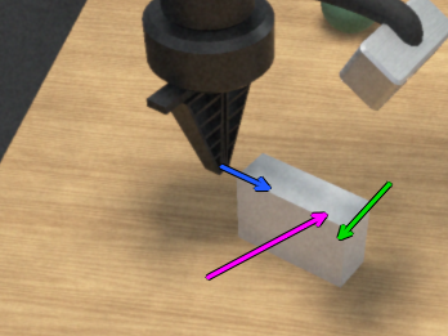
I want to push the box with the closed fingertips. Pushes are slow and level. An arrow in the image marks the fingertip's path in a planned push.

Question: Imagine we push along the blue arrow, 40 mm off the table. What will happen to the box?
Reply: It slides along with almost no turn.
